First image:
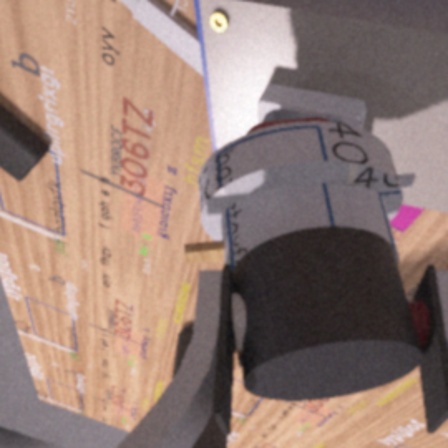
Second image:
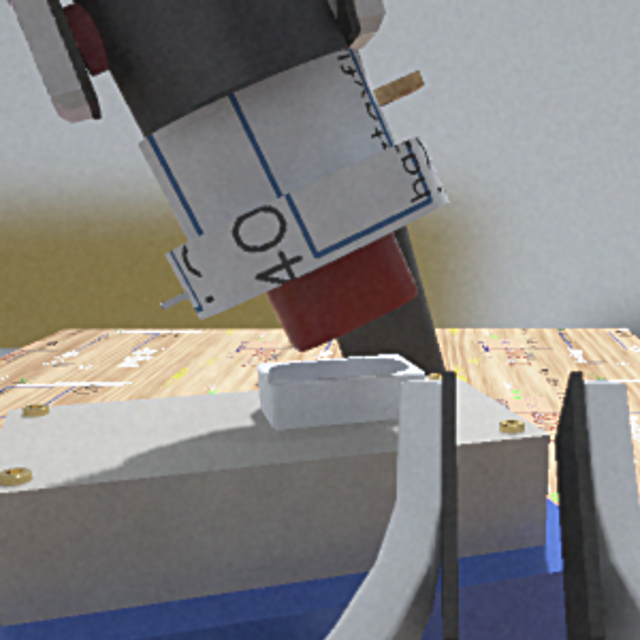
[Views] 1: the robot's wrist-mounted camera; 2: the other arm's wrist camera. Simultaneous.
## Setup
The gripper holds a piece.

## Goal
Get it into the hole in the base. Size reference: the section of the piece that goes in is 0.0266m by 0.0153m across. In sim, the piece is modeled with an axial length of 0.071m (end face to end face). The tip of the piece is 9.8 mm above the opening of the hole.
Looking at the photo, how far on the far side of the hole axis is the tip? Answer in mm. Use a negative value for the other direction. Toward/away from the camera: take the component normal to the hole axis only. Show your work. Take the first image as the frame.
The first image: tip at (290, 141), hole at (306, 139)
The second image: tip at (357, 322), hole at (339, 368)
Let g be the gap along the axis, d the offset away from the first image's camera, and s the offset to the right in the first image
s ≈ -4.2 mm
In the first image it looks 2.2 mm out along the axis: 0.59 g + 0.81 d + 0.02 s = 2.2
In the second image it looks 8.6 mm out along the axis: 0.98 g + 0.21 d + 0.02 s = 8.6
Solving: g = 9.8 mm, d = -4.3 mm
Final answer: -4.3
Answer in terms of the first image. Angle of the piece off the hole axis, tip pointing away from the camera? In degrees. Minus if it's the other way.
0
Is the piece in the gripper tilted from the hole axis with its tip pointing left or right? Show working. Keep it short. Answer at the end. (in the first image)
Tip at (290, 141)
50 mm back along its center line: (318, 293)
If it were straight, that would be at (234, 271)
The difference has a component of 86.7 px right
At about 4.32 px/mm, that's 86.7 / 4.32 = 20.1 mm
Its tail end leans asin(20.1 / 50) = 24° that way, so its tip points left
Final answer: left
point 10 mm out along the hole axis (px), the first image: (298, 160)
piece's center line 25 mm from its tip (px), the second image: (297, 198)
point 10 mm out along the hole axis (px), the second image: (337, 318)
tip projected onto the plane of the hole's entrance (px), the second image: (359, 372)
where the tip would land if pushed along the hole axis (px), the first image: (298, 121)
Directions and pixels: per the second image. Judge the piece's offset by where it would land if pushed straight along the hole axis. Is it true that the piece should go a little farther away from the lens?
Yes
